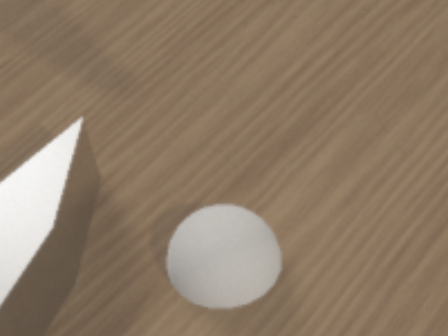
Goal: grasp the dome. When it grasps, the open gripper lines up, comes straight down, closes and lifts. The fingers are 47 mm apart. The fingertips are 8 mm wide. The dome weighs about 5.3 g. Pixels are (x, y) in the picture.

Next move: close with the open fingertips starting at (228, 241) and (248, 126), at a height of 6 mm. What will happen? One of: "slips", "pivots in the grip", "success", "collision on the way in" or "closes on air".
collision on the way in
